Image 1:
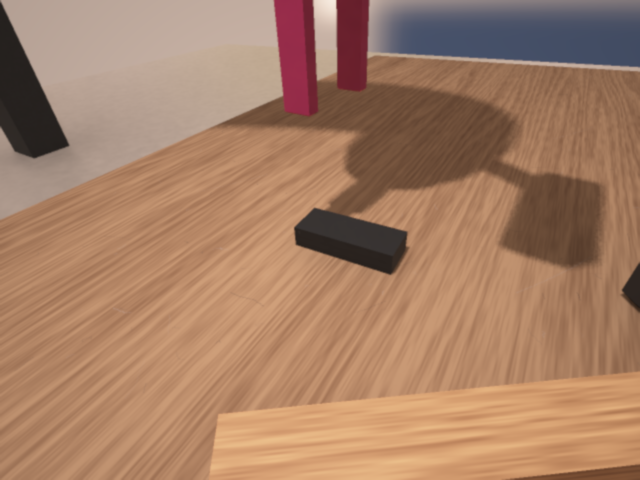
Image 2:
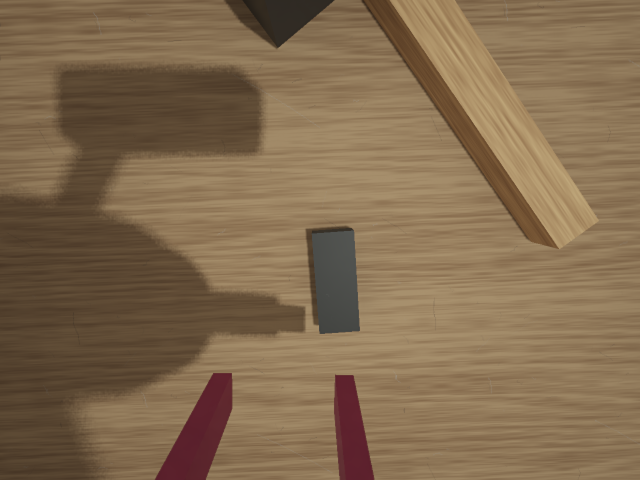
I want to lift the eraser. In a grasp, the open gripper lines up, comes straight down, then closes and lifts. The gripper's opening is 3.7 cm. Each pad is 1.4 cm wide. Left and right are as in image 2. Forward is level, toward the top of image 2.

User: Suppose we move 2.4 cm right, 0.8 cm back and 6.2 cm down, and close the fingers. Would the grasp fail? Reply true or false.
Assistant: true

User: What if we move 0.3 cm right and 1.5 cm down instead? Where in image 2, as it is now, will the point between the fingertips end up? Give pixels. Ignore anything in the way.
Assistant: [293, 368]

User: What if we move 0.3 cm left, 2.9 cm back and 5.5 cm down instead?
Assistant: [289, 381]

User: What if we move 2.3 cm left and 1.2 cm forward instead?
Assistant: [217, 360]

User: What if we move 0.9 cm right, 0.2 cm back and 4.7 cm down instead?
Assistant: [309, 338]
